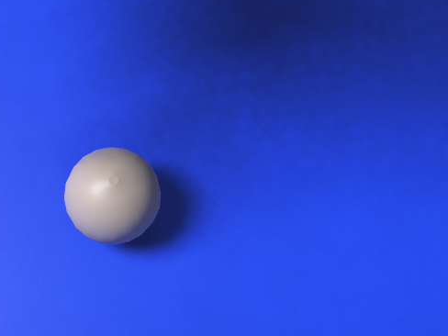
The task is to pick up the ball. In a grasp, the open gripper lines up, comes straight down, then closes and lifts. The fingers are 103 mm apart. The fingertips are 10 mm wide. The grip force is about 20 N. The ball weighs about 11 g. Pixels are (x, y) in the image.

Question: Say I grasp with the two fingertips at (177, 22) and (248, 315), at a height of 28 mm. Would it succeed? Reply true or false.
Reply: false
